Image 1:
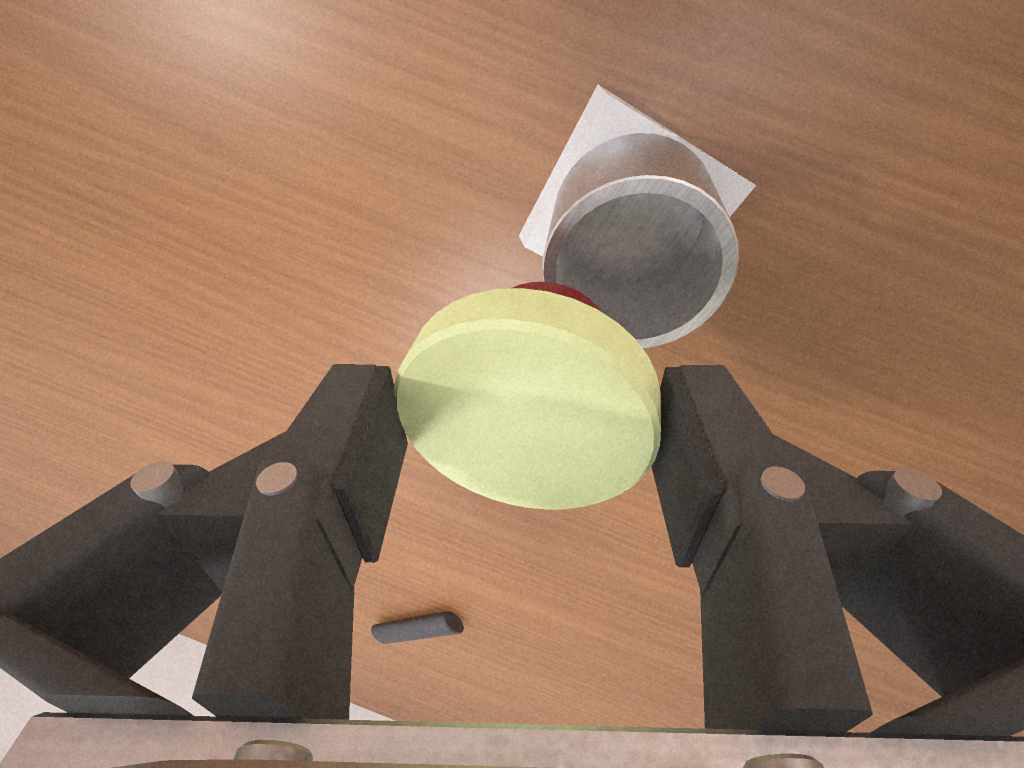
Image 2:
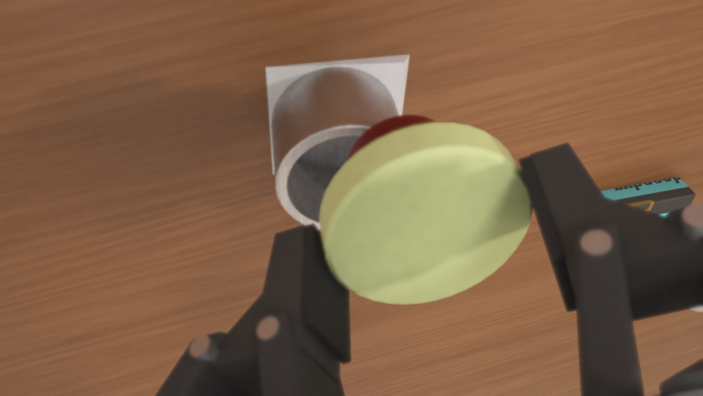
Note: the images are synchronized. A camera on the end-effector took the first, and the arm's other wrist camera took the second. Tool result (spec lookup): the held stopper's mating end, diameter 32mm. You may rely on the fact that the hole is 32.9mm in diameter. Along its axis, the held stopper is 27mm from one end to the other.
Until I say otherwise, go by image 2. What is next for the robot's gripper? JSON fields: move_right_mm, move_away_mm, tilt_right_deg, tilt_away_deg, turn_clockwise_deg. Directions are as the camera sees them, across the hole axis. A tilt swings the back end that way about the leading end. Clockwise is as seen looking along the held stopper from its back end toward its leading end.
{"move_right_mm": -14.7, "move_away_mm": 13.1, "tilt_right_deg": -3, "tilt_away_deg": 2, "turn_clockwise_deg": 0}
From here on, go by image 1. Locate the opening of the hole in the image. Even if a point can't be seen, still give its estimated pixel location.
(636, 274)
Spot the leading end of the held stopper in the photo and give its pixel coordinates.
(546, 338)
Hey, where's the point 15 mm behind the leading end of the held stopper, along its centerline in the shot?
(532, 387)
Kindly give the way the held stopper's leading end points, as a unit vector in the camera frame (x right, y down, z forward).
[0.21, -0.67, 0.71]
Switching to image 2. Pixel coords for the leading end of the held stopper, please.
(400, 161)
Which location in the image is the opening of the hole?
(346, 183)
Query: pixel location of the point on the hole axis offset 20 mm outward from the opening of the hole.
(357, 237)
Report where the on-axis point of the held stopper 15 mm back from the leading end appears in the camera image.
(416, 201)
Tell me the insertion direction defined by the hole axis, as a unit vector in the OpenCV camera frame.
[-0.14, -0.68, 0.72]
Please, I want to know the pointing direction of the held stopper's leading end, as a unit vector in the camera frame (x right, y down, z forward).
[-0.19, -0.64, 0.74]
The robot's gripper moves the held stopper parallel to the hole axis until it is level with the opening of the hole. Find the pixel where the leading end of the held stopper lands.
(391, 133)
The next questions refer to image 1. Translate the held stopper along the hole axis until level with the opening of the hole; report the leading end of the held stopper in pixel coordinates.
(550, 309)
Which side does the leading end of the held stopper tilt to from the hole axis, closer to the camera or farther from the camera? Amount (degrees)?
1 deg closer
